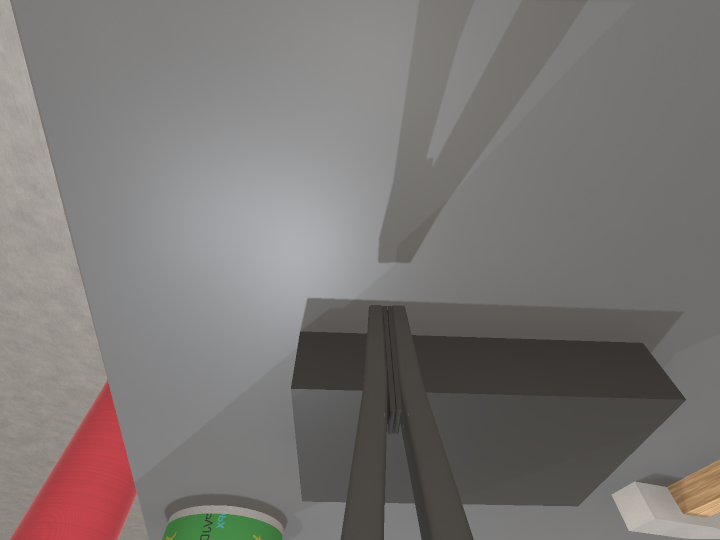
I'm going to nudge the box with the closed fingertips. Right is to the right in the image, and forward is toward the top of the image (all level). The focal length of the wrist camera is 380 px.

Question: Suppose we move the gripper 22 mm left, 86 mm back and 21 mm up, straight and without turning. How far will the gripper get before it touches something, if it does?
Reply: About 25 mm
